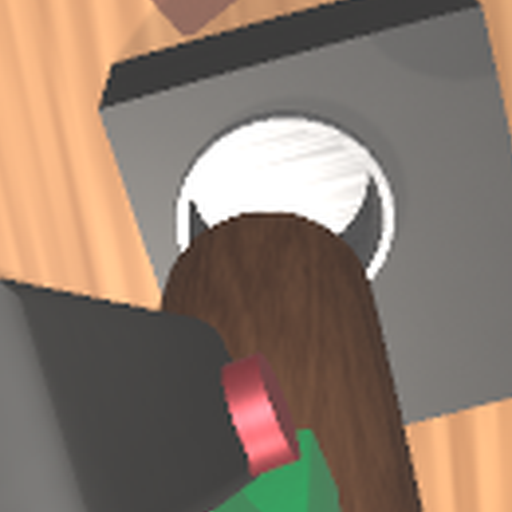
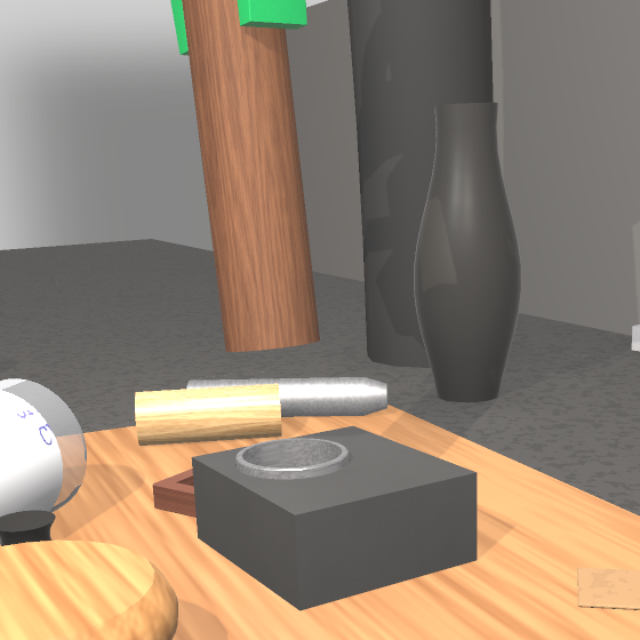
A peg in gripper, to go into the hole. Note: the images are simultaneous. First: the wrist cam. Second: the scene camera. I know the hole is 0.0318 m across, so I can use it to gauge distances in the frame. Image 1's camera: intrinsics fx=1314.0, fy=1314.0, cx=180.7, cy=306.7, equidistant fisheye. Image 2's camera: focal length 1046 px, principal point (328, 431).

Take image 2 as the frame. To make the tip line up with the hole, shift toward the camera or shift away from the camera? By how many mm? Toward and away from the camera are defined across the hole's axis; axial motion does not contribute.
away, 0.2 mm
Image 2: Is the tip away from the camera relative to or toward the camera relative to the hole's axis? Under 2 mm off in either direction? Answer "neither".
neither
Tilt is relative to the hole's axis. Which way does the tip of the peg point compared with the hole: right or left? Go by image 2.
Right
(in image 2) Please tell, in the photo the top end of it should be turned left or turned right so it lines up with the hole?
right
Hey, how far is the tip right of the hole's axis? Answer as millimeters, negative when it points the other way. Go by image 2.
-4.2
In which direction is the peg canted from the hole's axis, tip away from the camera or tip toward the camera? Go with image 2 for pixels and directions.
toward
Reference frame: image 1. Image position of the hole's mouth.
(286, 222)
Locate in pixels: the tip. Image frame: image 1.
(267, 313)
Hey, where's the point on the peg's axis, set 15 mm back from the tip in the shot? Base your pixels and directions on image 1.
(267, 352)
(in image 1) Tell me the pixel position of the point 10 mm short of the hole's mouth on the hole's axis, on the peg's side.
(289, 247)
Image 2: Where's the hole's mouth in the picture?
(292, 452)
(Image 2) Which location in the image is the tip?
(273, 345)
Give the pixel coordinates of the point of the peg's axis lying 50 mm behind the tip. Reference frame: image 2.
(253, 180)
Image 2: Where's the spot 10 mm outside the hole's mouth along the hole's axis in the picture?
(290, 422)
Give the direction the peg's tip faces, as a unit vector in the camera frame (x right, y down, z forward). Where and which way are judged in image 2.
[0.11, 0.98, 0.15]
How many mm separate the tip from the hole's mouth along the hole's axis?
34.7 mm
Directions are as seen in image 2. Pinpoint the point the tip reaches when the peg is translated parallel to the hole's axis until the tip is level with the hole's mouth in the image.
(278, 453)
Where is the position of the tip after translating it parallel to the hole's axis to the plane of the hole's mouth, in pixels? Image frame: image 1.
(260, 219)
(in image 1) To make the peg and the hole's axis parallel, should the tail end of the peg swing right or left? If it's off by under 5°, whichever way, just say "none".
none
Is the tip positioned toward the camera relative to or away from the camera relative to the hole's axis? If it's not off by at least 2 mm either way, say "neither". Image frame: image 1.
neither
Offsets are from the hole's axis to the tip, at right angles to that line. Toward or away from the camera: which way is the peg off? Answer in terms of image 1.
Toward the camera
